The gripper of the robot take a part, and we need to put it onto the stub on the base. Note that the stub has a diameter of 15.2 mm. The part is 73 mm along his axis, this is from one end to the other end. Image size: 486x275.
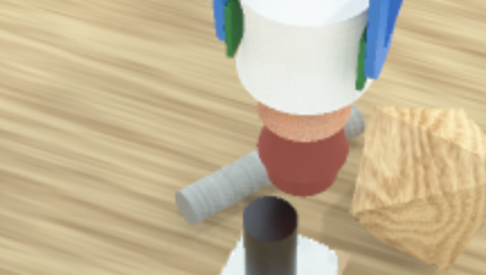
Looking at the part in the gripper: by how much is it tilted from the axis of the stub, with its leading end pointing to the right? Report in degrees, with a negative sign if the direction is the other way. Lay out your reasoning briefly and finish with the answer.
Leading end at [301, 168]
50 mm back along its center line: [306, 42]
If it were straight, that would be at [306, 42]
The difference has a component of 0.0 px to the right
At about 4.23 px/mm, that's 0.0 / 4.23 = 0.0 mm
Its tail end leans asin(0.0 / 50) = 0° that way
Answer: 0

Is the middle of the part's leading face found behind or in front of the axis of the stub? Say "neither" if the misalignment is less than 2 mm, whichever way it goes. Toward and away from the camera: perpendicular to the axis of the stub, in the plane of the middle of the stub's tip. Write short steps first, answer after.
Leading end at [301, 168], stub at [270, 218]
Gap along the axis ≈ 6.8 mm
Pushed straight on, it lands at [301, 182]
Its miss has a component of 36.9 px away from the viewer
Scale that way ≈ 2.97 px/mm
Offset = 36.9 / 2.97 = 12.4 mm
Answer: Behind

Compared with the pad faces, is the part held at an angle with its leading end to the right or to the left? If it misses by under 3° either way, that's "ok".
ok
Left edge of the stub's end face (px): [242, 217]
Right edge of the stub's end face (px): [298, 219]
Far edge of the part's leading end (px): [302, 140]
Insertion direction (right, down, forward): [0.10, 0.65, 0.75]
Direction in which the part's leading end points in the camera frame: [0.10, 0.65, 0.75]
